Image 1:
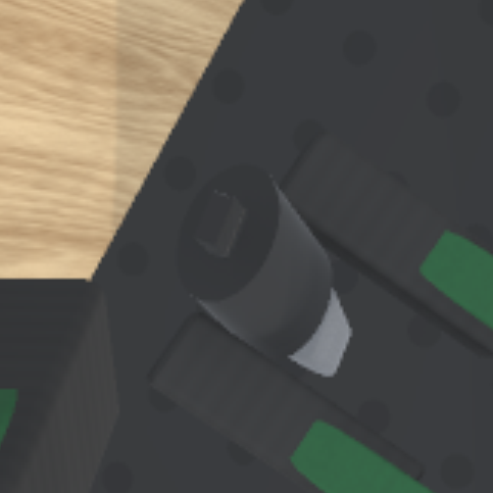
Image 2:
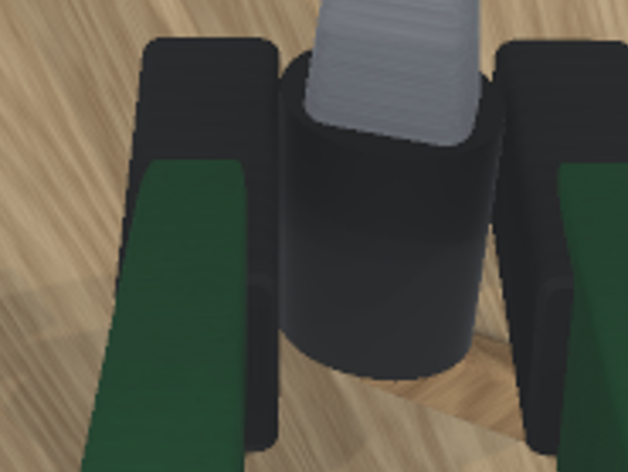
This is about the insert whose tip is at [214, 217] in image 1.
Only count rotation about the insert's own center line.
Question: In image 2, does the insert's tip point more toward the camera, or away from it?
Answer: Away
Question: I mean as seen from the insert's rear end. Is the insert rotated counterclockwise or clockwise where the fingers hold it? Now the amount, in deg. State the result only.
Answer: 12.7° clockwise
